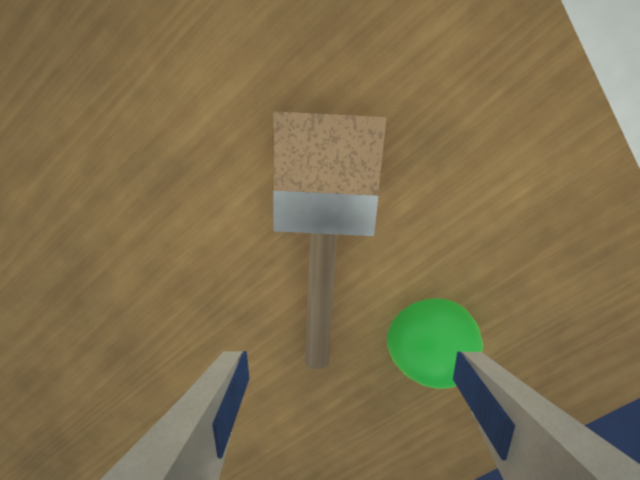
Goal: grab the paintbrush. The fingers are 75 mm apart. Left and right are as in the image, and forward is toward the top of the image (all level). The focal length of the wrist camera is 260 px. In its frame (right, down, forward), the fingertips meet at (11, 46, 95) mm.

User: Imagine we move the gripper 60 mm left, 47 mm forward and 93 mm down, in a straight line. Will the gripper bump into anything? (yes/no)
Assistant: yes

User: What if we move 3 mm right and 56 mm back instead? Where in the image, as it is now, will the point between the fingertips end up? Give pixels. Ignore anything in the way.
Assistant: (353, 475)

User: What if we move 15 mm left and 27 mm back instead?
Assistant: (311, 421)

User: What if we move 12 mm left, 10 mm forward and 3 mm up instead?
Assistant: (319, 347)

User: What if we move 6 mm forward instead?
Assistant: (351, 350)
